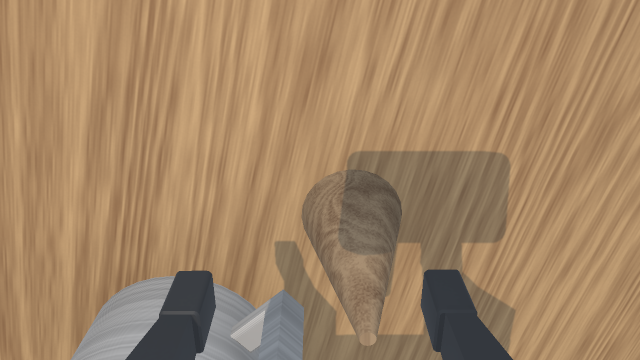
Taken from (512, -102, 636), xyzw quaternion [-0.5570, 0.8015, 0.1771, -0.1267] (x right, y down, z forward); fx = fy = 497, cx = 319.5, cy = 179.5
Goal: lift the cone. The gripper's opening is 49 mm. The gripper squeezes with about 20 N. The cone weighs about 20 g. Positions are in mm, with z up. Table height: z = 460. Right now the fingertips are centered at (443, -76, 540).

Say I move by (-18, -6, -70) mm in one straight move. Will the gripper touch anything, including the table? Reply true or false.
false

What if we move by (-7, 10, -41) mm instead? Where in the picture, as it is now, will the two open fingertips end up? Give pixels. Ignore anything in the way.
(219, 233) and (372, 233)

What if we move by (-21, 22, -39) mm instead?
(202, 282) and (351, 281)

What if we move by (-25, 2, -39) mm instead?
(264, 275) and (413, 274)

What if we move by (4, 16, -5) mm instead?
(153, 282) and (352, 281)
